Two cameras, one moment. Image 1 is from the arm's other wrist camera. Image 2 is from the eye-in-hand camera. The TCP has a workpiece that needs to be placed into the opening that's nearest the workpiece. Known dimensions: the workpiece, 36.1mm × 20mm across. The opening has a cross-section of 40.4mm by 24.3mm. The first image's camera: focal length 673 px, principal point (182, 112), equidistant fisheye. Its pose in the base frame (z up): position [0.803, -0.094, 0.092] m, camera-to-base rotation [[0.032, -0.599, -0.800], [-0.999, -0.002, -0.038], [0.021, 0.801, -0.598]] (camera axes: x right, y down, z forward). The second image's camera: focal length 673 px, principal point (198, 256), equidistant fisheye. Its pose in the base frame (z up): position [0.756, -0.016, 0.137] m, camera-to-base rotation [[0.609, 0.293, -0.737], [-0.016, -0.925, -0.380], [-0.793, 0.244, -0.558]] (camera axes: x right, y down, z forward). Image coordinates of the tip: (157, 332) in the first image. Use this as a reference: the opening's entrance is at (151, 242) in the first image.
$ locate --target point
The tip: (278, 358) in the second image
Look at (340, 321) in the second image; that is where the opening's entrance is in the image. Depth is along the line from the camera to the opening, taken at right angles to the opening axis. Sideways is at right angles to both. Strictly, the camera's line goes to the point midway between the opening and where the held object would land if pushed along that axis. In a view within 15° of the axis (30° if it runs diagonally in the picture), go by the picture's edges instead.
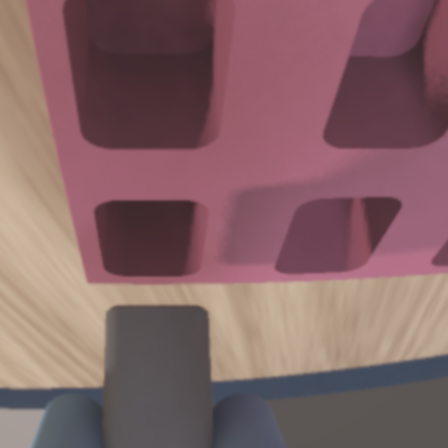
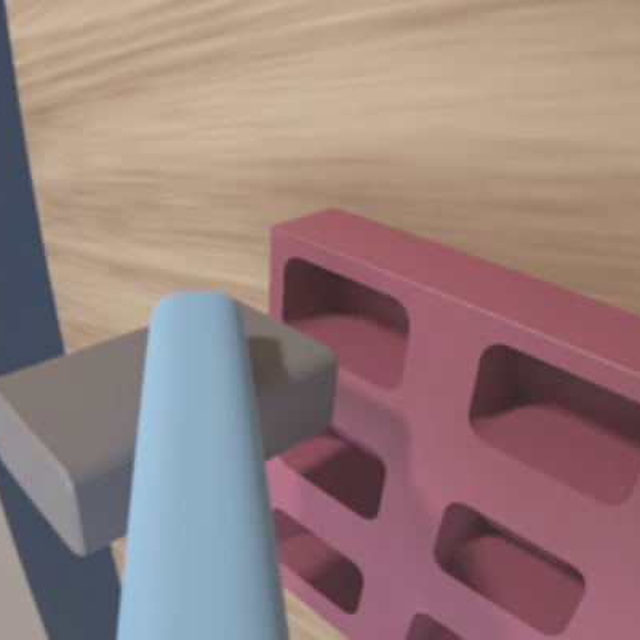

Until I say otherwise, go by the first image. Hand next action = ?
It's lined up and straight, so slide it straight in.

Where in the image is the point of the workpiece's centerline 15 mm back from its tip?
(157, 400)

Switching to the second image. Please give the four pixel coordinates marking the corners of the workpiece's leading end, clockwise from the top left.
(228, 295), (338, 352), (331, 426), (228, 362)

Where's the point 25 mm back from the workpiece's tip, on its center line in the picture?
(187, 399)

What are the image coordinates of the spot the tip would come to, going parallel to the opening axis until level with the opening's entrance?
(343, 327)

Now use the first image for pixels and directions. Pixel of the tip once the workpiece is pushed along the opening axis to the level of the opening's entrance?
(156, 240)

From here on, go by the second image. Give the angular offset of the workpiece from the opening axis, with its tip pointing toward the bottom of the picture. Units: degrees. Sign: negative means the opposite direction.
0

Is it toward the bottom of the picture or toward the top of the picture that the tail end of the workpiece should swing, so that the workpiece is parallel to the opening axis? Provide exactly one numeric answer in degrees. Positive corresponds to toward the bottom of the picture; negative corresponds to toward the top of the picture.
0
